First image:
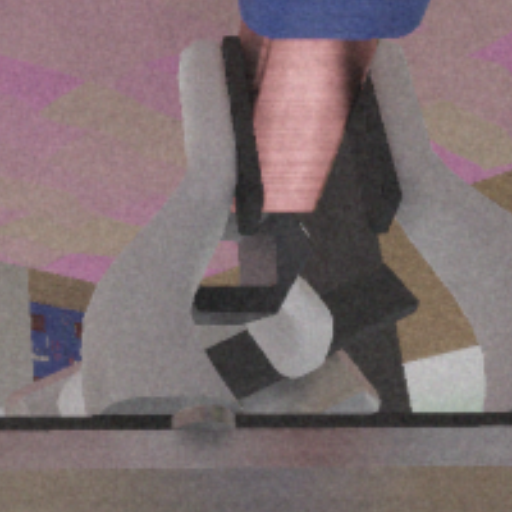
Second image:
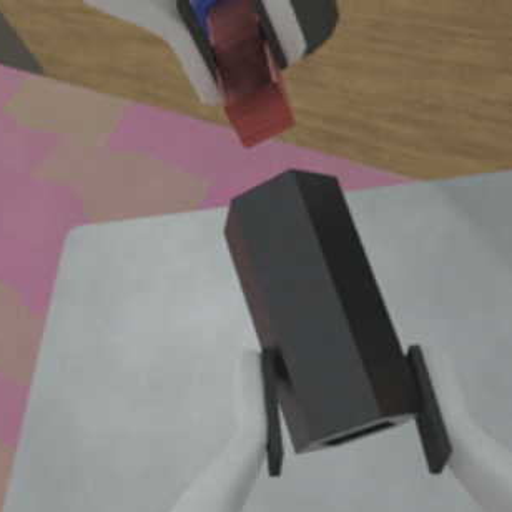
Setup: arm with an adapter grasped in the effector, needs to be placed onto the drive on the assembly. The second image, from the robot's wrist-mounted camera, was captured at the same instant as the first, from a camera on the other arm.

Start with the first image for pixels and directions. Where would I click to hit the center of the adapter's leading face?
(235, 245)
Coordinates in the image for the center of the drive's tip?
(266, 172)
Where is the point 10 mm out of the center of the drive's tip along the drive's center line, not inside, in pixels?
(256, 207)
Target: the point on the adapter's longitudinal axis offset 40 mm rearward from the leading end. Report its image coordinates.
(212, 267)
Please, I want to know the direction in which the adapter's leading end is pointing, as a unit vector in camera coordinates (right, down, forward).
[-0.05, -0.25, -0.97]
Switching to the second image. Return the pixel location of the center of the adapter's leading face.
(277, 204)
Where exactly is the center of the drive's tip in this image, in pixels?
(260, 116)
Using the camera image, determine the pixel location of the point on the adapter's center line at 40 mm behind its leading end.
(341, 385)
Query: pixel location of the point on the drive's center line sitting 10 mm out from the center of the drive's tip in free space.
(266, 145)
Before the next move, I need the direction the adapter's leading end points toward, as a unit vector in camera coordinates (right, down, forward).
[-0.27, -0.93, 0.23]
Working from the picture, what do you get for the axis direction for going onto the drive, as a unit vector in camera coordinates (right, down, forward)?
[-0.09, -0.85, 0.52]
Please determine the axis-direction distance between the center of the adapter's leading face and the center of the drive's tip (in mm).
26.0 mm
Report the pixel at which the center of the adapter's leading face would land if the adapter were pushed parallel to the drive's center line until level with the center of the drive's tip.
(259, 125)
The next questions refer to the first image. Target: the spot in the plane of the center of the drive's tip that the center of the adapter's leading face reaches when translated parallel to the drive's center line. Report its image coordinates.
(257, 161)
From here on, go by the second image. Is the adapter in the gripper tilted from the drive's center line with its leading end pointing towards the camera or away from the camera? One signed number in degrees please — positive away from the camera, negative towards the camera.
-20
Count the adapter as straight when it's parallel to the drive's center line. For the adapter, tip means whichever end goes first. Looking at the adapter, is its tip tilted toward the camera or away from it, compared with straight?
toward
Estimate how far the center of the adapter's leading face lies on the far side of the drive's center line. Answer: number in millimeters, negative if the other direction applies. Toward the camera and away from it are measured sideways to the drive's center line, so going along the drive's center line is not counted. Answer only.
2.0
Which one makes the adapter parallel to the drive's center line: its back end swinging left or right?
Left
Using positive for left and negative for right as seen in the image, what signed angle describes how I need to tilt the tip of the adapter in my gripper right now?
-6°
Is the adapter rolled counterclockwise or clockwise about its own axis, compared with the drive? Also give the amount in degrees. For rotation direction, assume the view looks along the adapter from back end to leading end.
Counterclockwise, 2°
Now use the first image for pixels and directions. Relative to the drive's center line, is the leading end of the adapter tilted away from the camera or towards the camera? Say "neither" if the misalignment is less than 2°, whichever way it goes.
Towards
